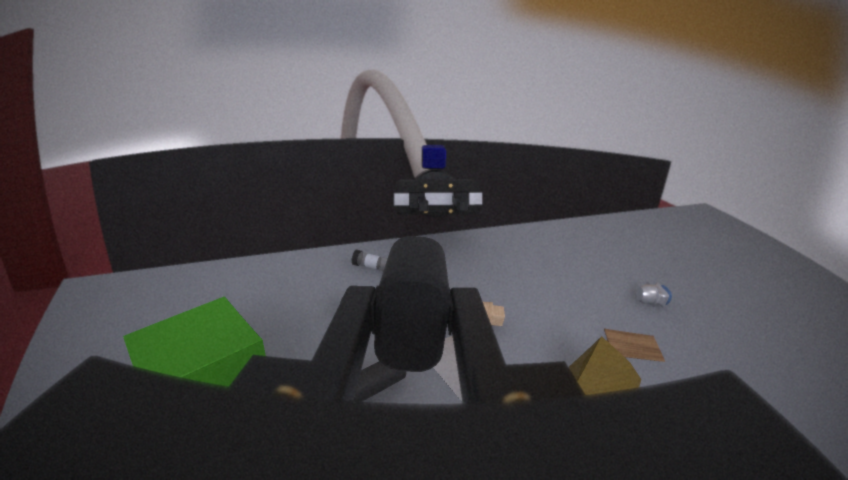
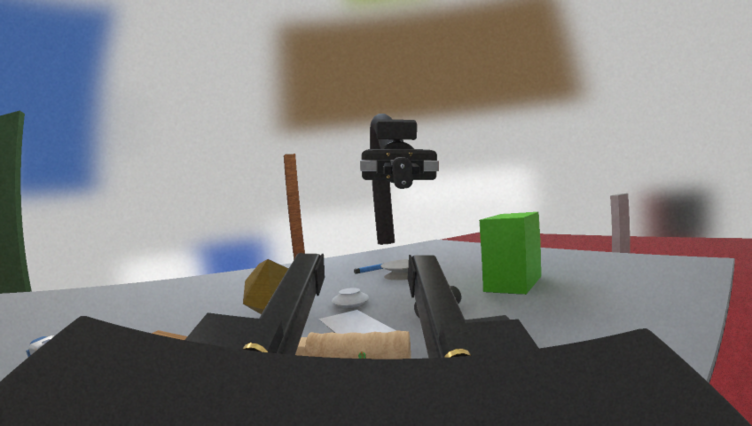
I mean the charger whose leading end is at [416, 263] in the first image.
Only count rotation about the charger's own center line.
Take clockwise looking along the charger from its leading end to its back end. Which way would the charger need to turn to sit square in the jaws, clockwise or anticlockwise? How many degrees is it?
Clockwise, 4.7°
